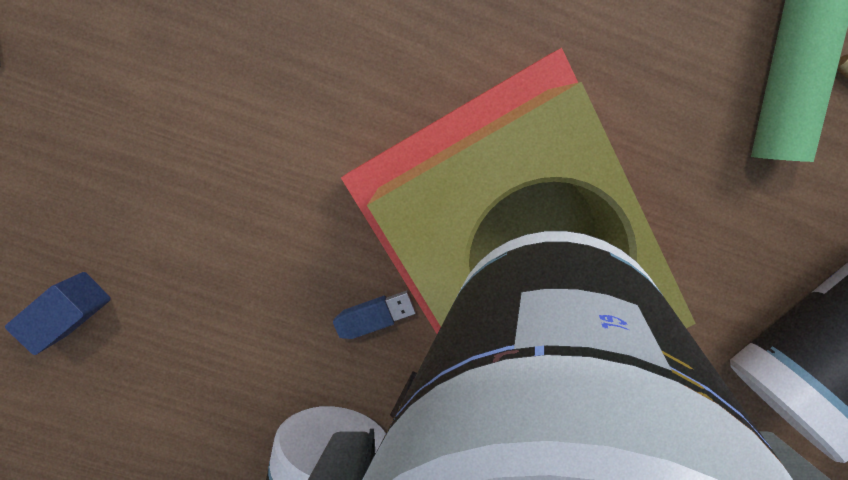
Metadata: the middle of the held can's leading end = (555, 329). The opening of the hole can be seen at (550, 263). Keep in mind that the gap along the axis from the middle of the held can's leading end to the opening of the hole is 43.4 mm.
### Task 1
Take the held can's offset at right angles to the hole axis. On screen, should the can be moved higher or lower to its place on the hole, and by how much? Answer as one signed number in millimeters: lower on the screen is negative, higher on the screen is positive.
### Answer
+6.9 mm
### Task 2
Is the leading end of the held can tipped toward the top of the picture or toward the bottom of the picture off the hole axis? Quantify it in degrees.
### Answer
down, 1°
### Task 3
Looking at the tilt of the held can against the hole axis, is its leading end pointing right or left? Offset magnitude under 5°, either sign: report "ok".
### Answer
right
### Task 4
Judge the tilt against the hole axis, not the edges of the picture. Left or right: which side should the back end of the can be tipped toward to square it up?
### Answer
Right
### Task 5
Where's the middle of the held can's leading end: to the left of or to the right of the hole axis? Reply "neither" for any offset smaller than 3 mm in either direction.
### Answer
left
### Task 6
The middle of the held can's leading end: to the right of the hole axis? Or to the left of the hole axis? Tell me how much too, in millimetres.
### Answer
left, 9.1 mm
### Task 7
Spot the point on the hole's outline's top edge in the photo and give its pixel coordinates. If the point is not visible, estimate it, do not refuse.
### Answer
(555, 182)
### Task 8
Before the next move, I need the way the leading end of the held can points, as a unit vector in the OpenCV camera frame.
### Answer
[0.23, -0.22, 0.95]
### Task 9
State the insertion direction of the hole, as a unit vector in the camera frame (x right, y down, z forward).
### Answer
[0.00, -0.24, 0.97]
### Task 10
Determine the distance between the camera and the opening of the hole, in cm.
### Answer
18.7 cm
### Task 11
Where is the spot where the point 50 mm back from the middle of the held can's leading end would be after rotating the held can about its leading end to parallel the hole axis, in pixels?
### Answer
(623, 440)
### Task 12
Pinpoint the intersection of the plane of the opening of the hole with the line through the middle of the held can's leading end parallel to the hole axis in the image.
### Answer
(525, 280)
